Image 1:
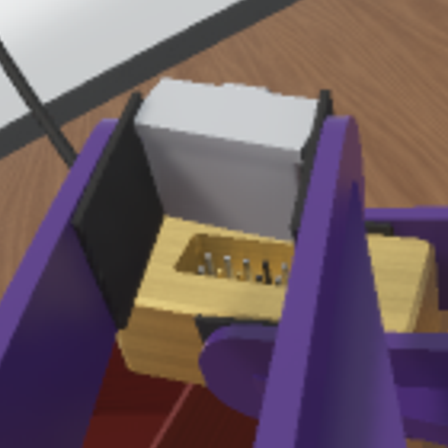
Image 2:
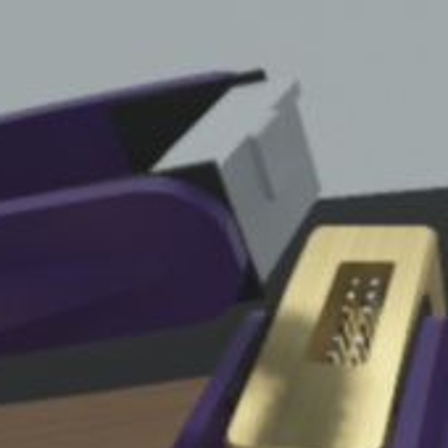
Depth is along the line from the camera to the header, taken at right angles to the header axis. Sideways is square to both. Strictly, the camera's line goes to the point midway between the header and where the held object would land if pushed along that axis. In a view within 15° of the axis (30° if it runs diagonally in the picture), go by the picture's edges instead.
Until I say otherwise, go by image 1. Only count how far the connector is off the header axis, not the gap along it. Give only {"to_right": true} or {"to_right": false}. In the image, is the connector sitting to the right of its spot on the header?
{"to_right": true}
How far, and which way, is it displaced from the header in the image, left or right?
1 mm right
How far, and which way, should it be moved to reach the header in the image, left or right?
1 mm left
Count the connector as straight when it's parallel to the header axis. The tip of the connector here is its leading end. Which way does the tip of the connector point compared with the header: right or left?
Right
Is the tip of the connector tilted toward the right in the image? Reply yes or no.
yes
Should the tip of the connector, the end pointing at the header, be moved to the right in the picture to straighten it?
No
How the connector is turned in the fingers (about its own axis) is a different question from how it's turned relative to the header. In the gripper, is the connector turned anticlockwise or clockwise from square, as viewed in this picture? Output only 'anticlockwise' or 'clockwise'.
clockwise
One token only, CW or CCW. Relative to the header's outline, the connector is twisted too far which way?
CW
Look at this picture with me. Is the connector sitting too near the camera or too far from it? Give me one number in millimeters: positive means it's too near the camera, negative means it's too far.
+9 mm
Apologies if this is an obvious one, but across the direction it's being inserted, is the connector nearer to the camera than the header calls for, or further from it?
nearer
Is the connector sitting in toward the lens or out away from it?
in
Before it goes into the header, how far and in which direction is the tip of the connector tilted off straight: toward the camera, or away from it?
4.6° away from the camera
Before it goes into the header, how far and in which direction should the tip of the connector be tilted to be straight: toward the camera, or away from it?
4.6° toward the camera
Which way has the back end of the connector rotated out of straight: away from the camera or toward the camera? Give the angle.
Toward the camera, 4.6°
